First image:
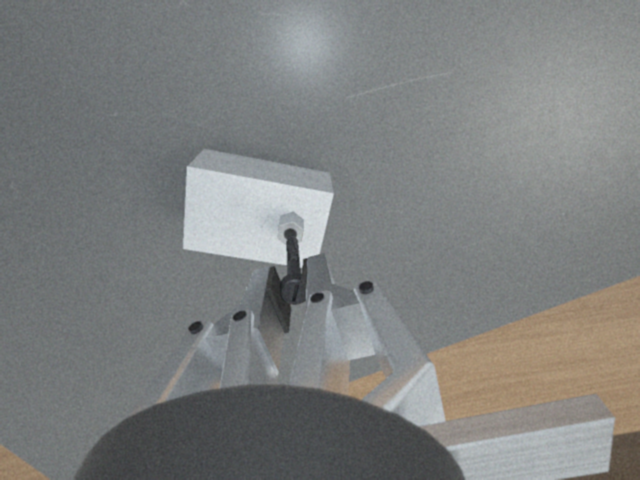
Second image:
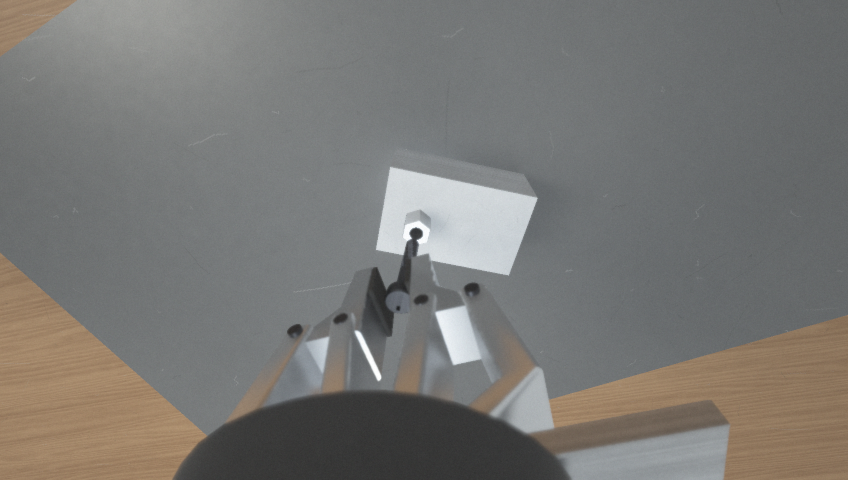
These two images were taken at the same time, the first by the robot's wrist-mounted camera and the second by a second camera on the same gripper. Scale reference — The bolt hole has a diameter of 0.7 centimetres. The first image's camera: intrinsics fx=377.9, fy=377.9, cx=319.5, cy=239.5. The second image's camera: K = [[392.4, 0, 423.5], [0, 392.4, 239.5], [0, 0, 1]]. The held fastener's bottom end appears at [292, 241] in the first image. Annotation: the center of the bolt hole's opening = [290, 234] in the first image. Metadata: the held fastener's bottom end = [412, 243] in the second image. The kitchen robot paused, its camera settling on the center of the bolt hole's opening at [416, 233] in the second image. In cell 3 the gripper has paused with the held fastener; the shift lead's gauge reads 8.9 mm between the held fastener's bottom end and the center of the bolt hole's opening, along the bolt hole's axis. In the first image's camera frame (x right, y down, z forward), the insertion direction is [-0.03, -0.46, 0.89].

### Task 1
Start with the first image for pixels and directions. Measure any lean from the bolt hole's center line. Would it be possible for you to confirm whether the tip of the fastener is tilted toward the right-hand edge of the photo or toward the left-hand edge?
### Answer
It is tilted toward the left-hand edge.
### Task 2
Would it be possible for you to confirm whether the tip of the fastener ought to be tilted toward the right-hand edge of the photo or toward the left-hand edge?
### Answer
It ought to be tilted toward the right-hand edge.
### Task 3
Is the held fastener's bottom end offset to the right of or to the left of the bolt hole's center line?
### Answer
right
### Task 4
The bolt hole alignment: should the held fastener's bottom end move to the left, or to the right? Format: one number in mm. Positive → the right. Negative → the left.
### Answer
-1.2
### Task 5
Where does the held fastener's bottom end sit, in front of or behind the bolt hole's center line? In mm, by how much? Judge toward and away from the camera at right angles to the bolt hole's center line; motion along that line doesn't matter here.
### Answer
in front, 0.7 mm
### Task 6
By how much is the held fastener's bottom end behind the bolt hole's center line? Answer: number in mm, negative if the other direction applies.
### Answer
-0.7
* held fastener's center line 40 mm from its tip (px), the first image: [295, 288]
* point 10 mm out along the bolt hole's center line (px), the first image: [289, 243]
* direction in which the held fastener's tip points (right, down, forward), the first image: [-0.09, -0.44, 0.89]
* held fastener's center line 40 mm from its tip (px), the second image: [400, 297]
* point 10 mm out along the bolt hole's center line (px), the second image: [415, 243]
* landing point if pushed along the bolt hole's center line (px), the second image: [413, 234]
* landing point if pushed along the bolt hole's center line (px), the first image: [292, 233]
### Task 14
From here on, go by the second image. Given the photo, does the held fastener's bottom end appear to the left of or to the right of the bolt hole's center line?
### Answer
left
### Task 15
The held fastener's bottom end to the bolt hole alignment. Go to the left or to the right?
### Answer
right
